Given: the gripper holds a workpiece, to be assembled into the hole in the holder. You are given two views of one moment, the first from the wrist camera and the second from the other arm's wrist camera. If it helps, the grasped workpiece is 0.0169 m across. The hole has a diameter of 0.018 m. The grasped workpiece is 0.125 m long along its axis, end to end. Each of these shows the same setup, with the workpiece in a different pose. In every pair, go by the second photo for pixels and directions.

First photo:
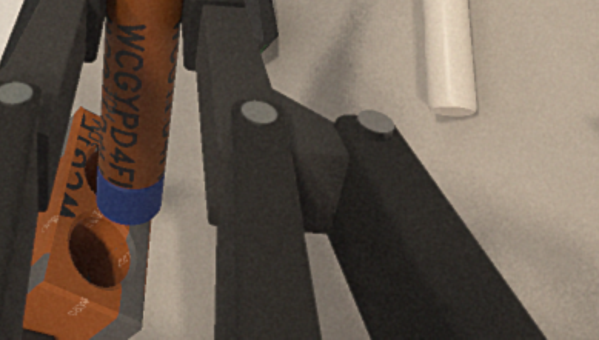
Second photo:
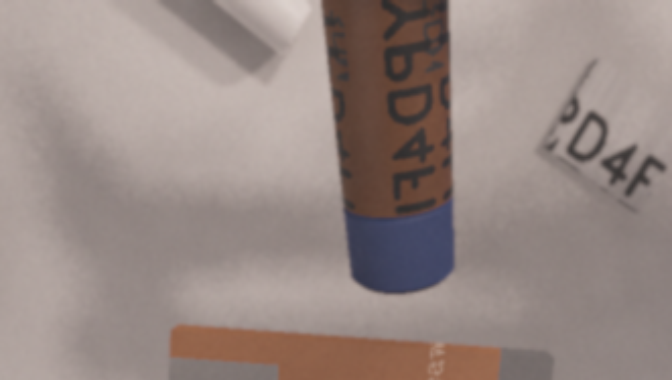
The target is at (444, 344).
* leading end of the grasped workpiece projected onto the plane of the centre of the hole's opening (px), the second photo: (397, 341)

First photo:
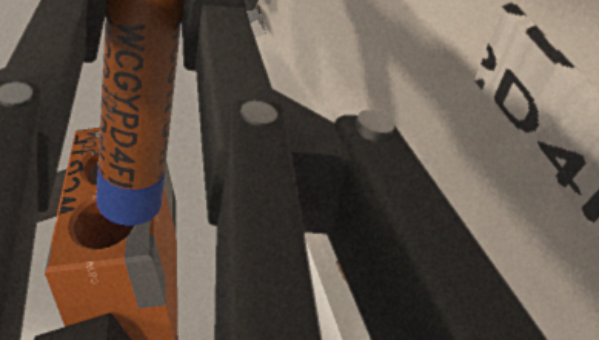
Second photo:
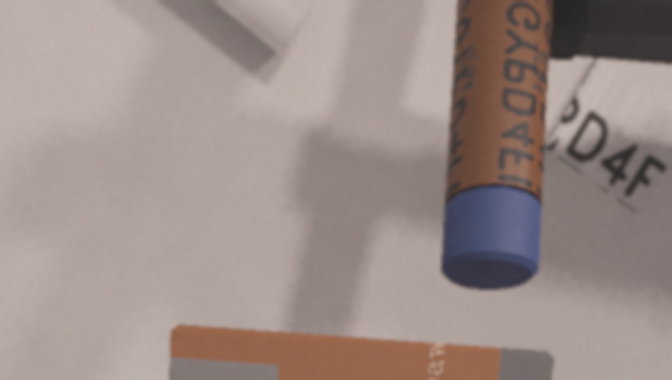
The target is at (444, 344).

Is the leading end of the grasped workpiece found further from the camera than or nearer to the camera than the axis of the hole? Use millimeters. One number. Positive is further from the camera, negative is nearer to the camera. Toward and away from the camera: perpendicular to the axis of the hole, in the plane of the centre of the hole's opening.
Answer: 11.1
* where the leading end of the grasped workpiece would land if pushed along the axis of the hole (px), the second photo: (481, 347)

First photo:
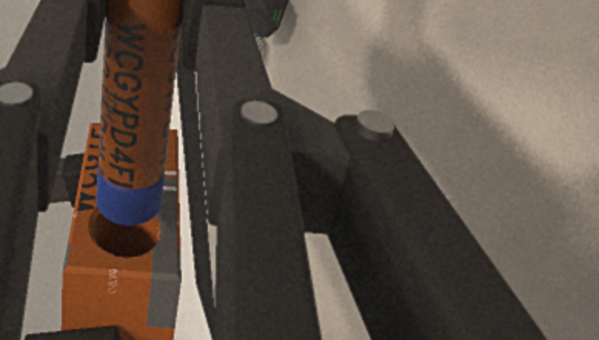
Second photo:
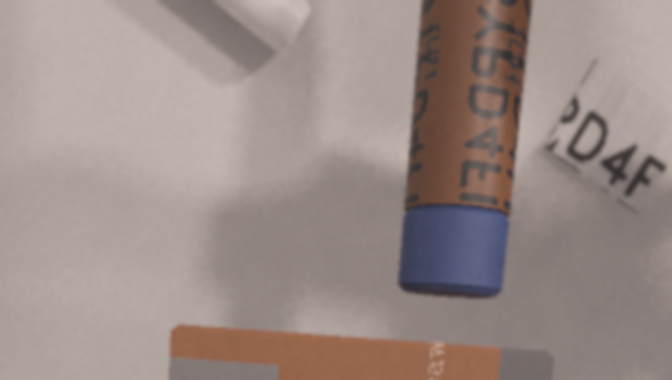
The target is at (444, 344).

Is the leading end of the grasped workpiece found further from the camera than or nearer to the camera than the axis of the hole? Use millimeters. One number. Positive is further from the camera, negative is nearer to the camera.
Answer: 0.0
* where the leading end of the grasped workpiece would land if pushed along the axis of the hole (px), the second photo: (444, 344)

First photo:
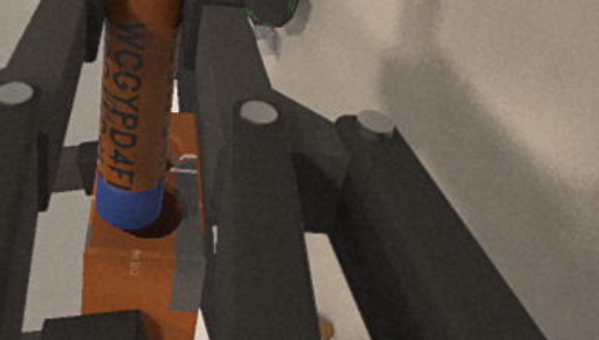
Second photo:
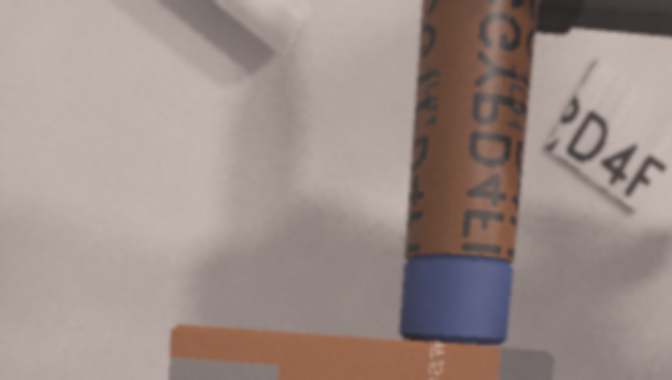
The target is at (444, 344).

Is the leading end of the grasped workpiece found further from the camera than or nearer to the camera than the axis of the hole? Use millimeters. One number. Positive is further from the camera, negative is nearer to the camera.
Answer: -5.1
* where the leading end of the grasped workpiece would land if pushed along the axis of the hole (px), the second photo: (451, 344)

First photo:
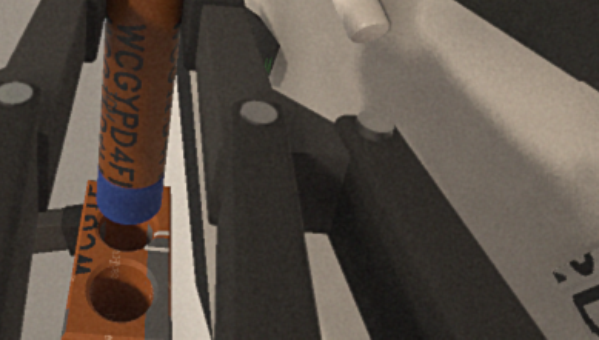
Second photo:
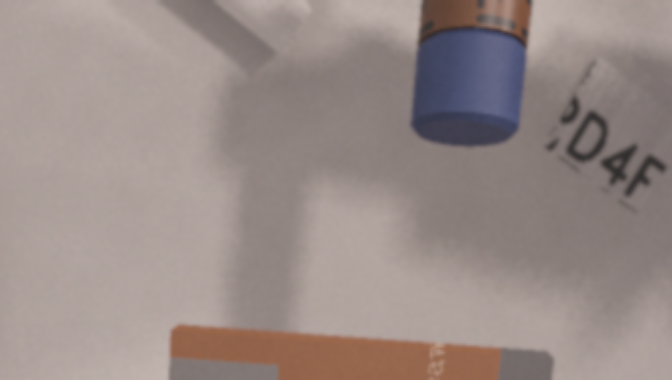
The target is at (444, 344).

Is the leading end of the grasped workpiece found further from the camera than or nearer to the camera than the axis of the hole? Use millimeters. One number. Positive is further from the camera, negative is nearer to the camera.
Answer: 0.1
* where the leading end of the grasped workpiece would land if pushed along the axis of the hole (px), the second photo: (443, 344)

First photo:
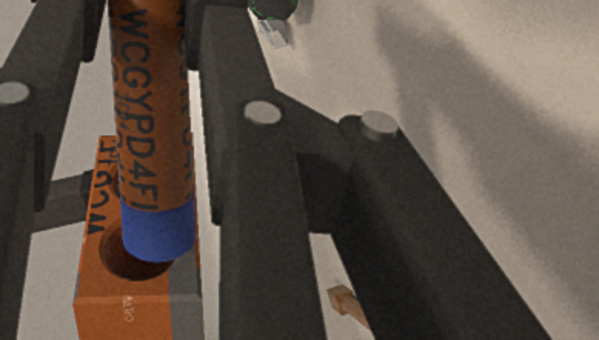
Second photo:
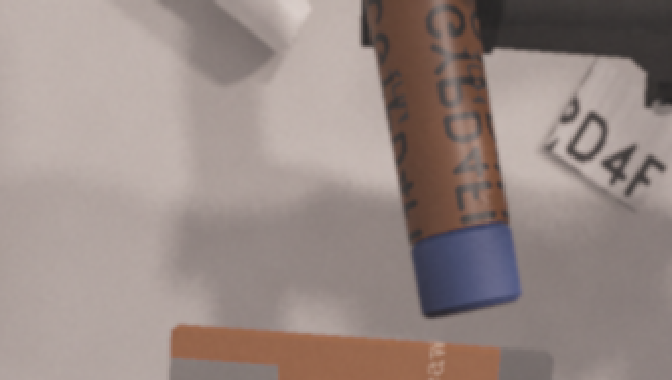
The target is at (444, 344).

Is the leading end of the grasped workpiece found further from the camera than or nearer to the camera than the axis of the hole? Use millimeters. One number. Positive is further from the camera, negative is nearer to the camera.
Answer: 5.6
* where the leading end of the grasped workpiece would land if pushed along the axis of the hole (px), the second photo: (468, 346)
